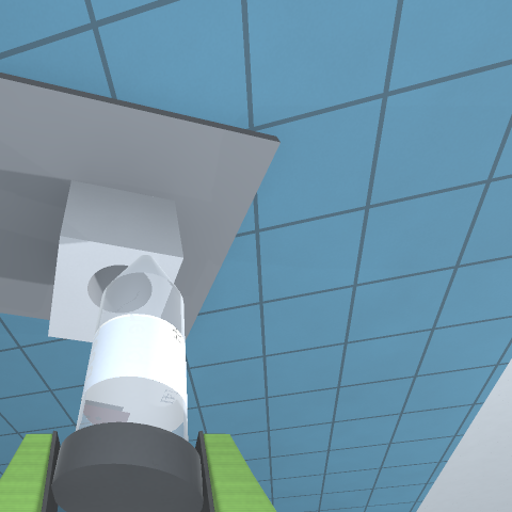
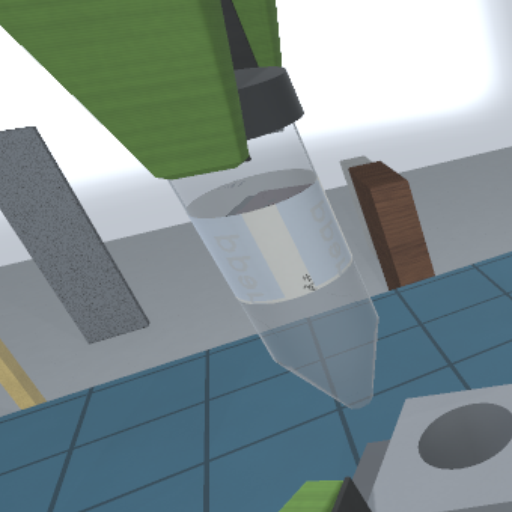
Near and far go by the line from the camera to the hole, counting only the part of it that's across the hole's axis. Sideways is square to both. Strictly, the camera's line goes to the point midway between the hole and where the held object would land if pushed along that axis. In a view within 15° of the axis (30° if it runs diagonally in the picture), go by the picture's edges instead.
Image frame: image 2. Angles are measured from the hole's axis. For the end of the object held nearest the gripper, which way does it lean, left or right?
left

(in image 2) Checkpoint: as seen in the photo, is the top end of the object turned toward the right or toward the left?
left

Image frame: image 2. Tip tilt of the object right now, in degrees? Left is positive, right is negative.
-3°

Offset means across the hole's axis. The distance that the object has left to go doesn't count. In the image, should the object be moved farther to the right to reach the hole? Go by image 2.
Yes

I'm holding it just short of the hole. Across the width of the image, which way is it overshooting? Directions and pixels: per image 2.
To the left.

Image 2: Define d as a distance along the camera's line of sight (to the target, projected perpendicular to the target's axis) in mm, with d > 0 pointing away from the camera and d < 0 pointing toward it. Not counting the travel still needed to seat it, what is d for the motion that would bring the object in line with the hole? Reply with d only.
-11.2

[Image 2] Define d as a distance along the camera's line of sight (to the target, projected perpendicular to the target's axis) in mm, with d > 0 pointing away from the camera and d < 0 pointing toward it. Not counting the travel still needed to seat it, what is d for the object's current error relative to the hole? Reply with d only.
11.2

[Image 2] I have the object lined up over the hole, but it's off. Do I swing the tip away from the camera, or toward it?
Toward the camera.

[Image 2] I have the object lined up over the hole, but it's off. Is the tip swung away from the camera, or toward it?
Away from the camera.
